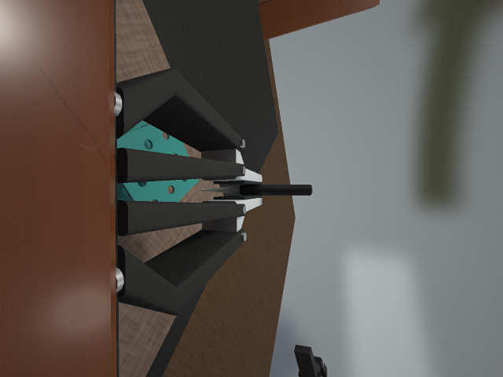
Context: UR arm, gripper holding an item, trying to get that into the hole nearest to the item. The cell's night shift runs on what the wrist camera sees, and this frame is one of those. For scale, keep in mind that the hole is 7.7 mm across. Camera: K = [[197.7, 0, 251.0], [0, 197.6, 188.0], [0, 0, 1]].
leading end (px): (200, 190)
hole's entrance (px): (171, 189)
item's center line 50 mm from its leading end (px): (263, 190)
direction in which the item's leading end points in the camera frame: [-0.99, 0.00, 0.12]
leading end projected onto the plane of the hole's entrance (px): (171, 190)

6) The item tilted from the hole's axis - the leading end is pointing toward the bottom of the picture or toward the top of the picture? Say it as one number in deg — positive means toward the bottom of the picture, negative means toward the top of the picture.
-0.8

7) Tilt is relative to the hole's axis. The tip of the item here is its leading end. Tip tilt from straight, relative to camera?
14.7° toward the camera.

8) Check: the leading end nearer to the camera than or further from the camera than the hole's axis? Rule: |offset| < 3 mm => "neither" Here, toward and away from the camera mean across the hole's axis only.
neither
